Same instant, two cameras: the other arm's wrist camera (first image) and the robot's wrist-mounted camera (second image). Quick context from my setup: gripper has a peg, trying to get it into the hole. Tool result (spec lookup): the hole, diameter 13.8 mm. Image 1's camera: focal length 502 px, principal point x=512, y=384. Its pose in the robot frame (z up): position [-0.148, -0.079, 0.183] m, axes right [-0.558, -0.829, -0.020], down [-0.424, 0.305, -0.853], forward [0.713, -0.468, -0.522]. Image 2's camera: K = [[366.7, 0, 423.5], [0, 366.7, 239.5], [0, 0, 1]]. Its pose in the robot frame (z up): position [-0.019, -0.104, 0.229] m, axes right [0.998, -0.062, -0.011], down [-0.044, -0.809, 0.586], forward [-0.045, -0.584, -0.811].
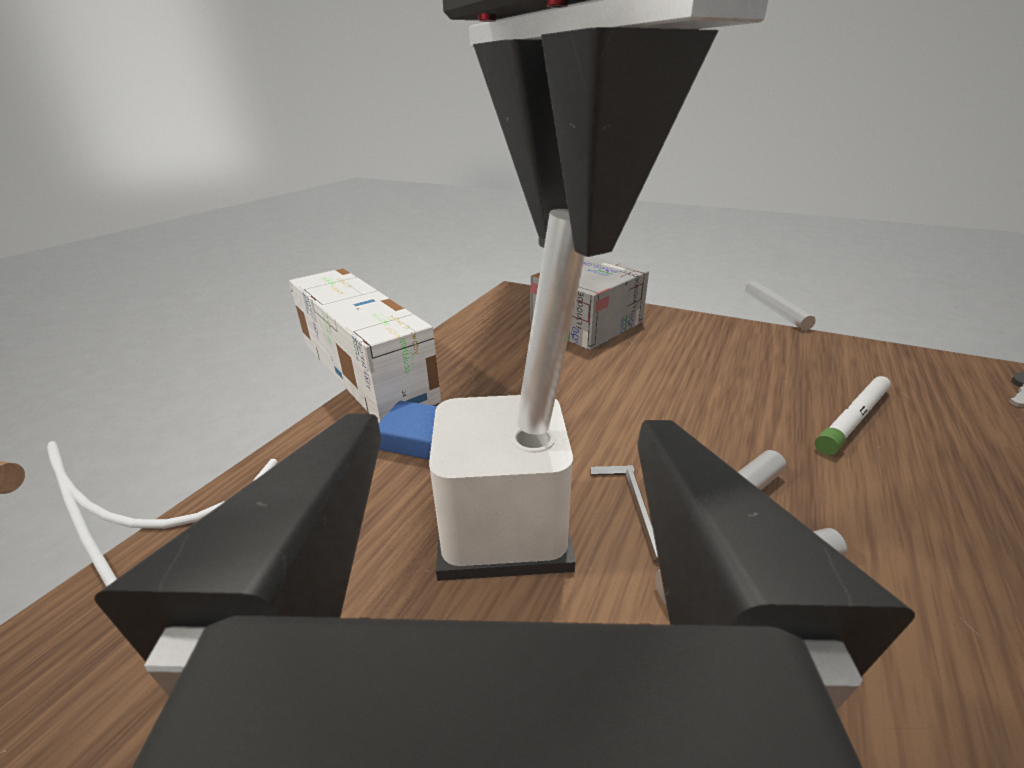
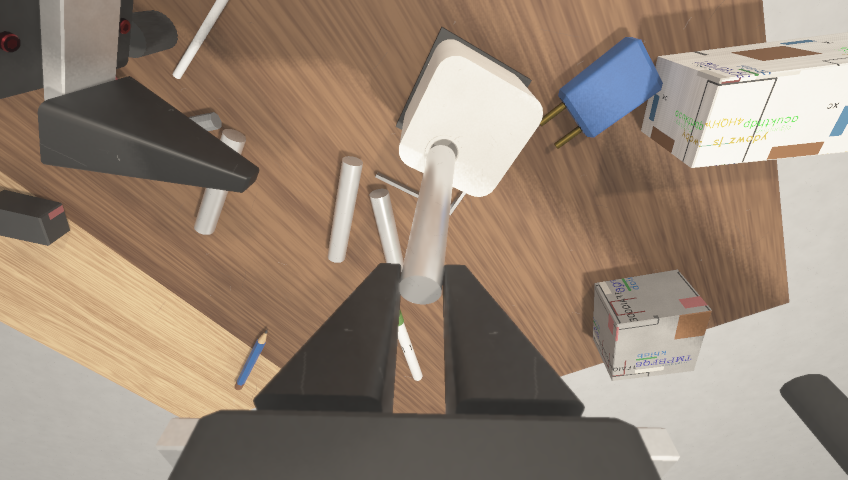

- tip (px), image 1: x=533, y=423
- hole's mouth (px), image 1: x=533, y=436
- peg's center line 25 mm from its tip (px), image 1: x=542, y=371
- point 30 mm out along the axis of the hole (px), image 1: x=533, y=373
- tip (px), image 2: x=441, y=158
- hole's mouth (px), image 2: x=443, y=153
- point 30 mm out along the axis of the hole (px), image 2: x=445, y=181
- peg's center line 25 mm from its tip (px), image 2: x=436, y=187
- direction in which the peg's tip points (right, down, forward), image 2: [0.11, -0.66, 0.74]
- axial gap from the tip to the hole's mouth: 7.8 mm
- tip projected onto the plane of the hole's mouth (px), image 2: x=440, y=151
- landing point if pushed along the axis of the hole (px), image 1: x=533, y=439
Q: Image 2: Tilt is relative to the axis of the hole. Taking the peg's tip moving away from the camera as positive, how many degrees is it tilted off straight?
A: -5.2°
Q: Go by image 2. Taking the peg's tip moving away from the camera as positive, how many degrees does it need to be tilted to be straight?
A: 5.2°
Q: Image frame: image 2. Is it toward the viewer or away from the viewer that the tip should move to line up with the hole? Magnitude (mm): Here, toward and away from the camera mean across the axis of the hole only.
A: 1.1 mm away
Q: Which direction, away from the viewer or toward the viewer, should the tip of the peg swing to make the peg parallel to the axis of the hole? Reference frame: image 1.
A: toward
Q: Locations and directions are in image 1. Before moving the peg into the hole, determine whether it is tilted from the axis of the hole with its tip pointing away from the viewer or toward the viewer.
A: away
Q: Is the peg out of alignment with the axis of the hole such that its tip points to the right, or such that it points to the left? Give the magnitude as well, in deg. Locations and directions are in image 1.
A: 8.1° left
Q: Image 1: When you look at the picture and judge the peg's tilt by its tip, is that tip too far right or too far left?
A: The tip is too far left.
